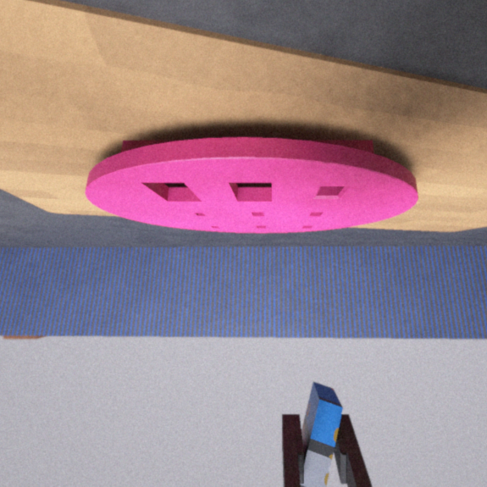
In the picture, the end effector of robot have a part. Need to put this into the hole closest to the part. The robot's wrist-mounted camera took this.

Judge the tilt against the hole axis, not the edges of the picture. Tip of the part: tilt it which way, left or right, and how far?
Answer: 17° to the left

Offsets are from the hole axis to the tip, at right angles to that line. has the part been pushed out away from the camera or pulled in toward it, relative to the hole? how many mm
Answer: pulled in toward the camera, 11 mm

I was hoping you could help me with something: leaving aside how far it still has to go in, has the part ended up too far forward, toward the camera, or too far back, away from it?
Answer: forward

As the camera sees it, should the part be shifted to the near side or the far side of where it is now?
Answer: the far side

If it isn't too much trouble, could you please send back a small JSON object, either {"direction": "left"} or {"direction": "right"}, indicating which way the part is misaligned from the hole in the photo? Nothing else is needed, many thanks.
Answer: {"direction": "left"}

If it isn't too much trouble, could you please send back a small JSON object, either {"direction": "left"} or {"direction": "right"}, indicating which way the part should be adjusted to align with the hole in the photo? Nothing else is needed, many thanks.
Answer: {"direction": "right"}

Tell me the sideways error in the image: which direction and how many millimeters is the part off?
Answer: Left, 6 mm
